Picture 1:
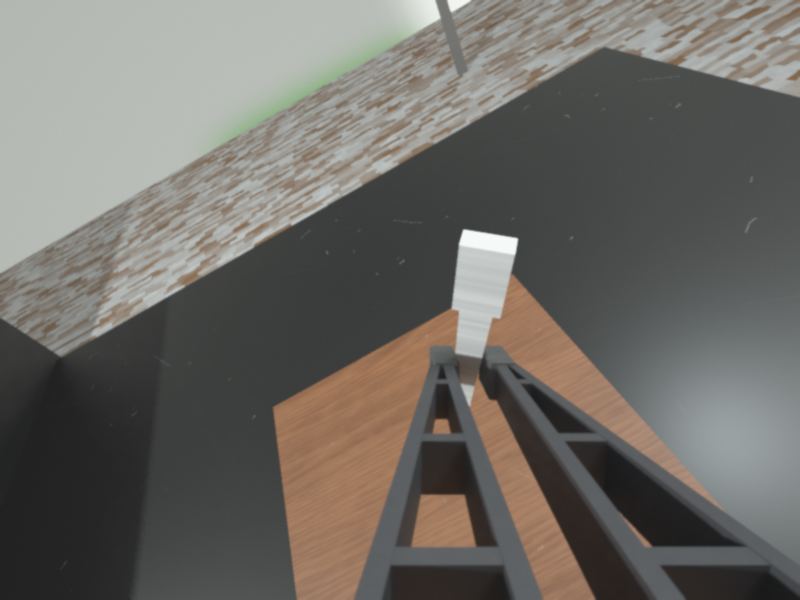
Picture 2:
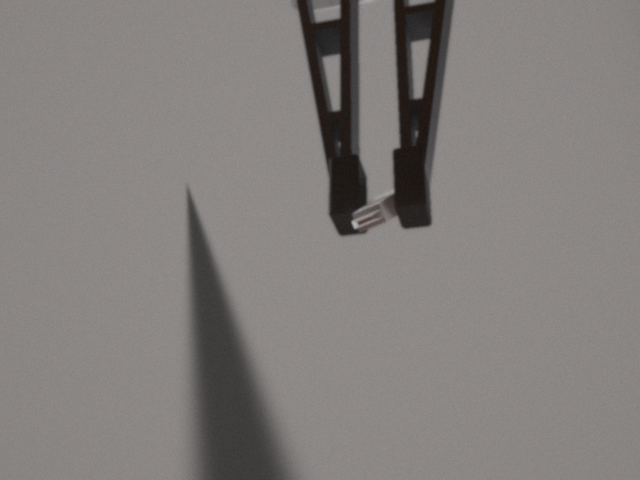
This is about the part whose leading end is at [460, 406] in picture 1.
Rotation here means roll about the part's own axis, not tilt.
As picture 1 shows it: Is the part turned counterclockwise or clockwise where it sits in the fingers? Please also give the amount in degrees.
clockwise, 15.6°
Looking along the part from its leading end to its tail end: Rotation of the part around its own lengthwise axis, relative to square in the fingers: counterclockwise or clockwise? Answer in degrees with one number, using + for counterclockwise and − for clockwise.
15.6
